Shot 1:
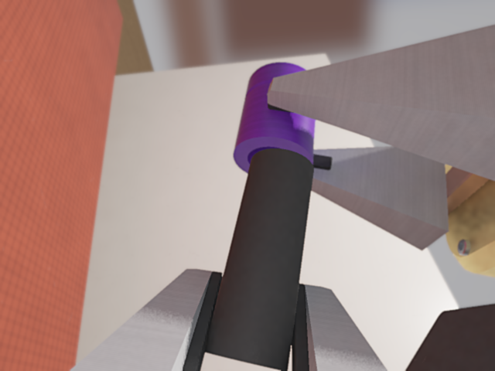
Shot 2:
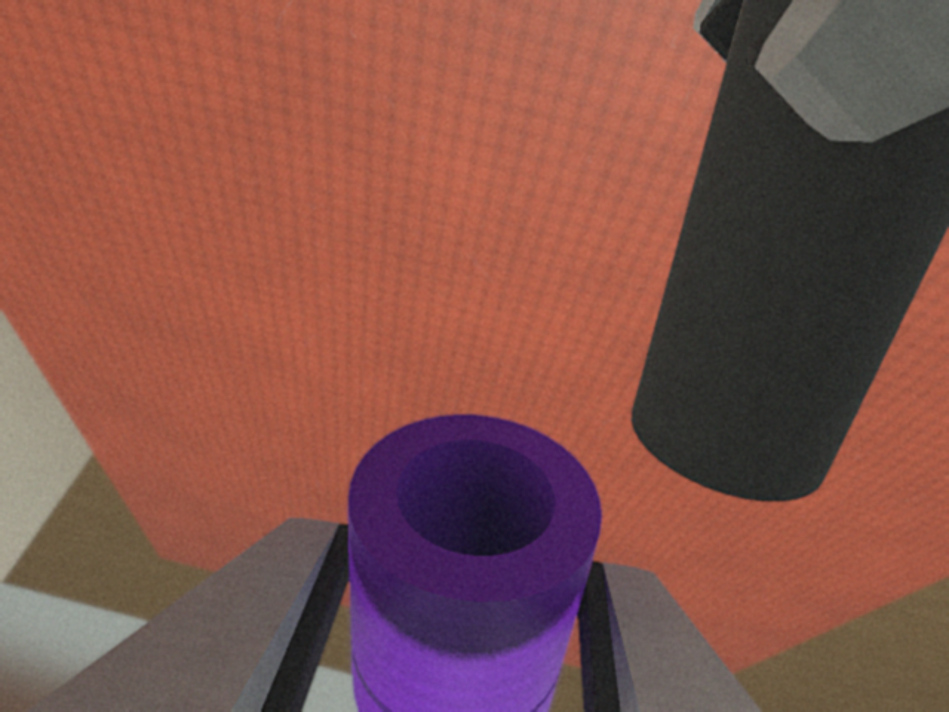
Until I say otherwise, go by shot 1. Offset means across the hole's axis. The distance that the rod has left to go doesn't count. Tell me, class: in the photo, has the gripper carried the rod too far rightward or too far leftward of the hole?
It has carried it too far rightward.
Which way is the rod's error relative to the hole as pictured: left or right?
Right
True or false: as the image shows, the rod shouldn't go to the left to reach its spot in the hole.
False
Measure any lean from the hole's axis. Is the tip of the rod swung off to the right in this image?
Yes.
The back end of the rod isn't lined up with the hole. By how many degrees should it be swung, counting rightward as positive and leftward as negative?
+3.1°
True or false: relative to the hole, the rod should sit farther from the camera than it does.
True
